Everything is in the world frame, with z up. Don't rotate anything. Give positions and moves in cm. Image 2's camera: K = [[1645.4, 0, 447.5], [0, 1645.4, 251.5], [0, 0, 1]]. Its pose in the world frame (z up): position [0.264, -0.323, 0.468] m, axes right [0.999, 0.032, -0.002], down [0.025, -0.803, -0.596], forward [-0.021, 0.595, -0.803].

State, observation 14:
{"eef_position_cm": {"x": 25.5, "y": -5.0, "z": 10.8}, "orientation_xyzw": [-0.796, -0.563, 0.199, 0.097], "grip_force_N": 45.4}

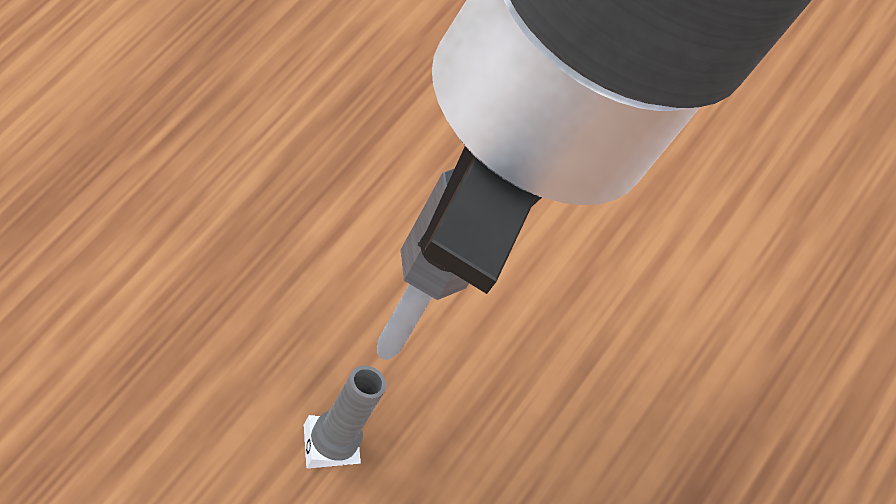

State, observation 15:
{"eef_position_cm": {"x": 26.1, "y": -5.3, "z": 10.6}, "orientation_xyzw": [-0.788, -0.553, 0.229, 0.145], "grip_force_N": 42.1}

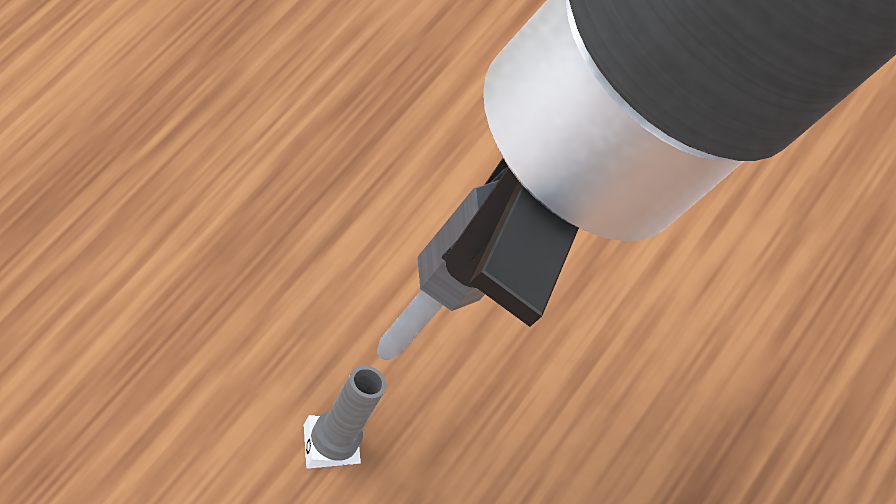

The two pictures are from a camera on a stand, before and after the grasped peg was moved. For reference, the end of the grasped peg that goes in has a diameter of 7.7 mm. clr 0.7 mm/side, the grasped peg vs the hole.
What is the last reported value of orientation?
[-0.788, -0.553, 0.229, 0.145]
